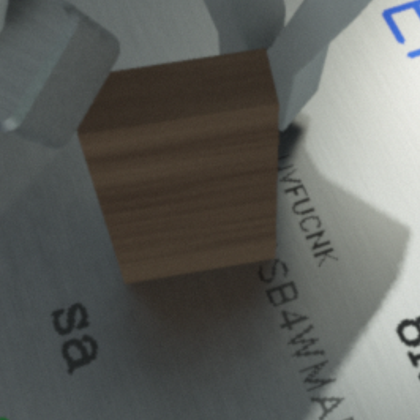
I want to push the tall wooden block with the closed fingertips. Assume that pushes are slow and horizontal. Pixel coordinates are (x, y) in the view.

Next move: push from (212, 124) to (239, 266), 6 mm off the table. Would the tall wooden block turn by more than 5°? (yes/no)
yes
